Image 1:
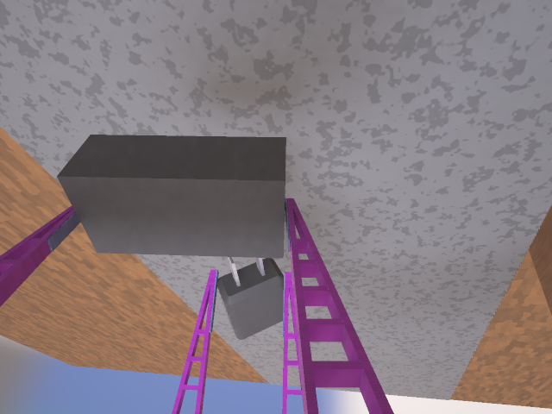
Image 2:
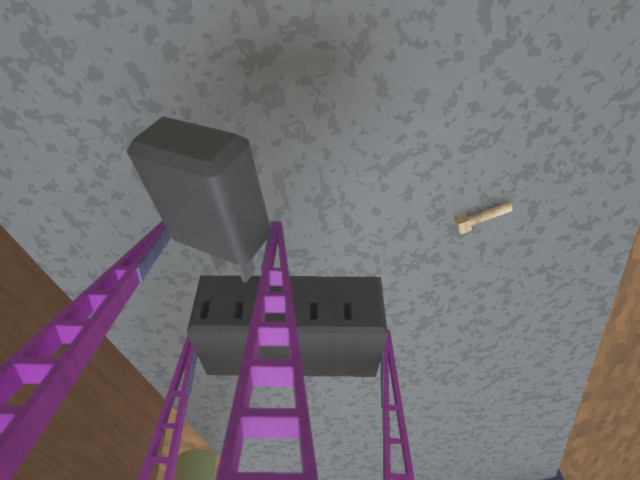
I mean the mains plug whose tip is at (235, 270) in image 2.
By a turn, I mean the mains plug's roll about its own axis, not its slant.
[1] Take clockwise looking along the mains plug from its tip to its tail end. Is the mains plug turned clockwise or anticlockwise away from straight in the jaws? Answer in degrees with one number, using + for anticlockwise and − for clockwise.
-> 27.1
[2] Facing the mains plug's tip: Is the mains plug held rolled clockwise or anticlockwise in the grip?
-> anticlockwise
